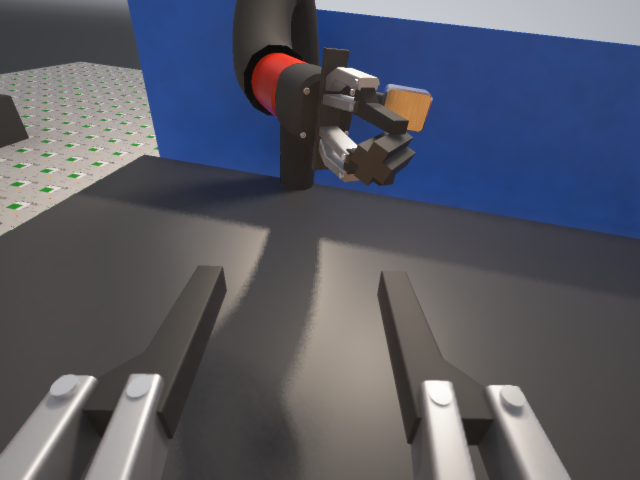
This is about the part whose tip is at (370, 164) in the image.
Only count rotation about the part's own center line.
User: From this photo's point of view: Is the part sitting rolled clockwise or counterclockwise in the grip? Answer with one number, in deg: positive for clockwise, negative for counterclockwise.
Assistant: 20
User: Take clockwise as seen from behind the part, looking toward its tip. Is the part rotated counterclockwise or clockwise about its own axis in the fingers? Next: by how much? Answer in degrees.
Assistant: Counterclockwise, 20°
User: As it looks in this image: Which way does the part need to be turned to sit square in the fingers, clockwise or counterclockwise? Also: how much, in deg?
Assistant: Counterclockwise, 20°
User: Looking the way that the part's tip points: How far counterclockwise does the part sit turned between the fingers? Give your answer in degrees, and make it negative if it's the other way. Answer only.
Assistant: 20
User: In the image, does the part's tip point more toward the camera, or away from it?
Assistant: Toward
